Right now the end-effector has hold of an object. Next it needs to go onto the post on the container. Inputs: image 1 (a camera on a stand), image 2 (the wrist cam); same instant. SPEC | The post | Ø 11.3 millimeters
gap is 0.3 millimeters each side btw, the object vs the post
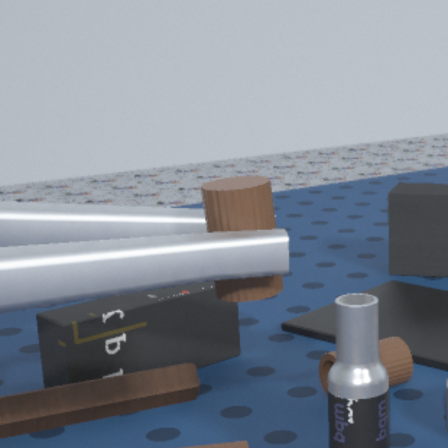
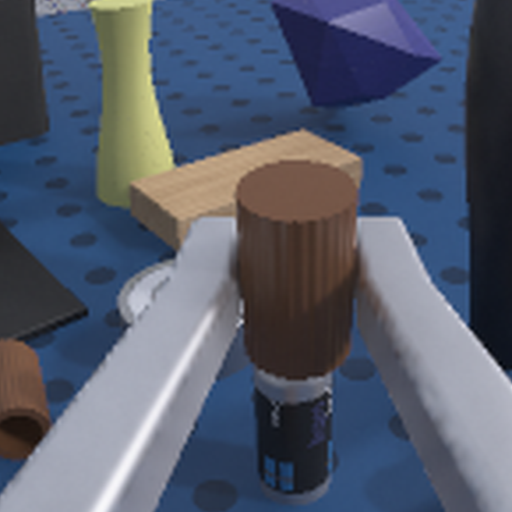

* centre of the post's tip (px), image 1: (356, 299)
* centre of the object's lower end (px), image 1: (250, 291)
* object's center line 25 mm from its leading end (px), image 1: (237, 194)
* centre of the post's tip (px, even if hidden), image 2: (291, 275)
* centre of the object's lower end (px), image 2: (297, 343)
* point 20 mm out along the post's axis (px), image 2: (291, 178)
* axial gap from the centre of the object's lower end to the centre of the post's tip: 4.7 mm
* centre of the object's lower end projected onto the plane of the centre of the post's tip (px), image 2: (298, 366)
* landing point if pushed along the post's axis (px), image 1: (250, 309)

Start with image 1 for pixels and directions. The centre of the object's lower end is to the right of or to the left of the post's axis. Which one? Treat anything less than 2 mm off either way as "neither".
left

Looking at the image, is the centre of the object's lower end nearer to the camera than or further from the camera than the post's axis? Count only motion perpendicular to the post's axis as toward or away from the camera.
nearer

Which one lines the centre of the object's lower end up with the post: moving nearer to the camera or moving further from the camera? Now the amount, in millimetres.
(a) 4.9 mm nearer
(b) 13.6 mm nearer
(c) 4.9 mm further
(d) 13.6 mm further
c

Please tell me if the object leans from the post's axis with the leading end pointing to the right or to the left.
right
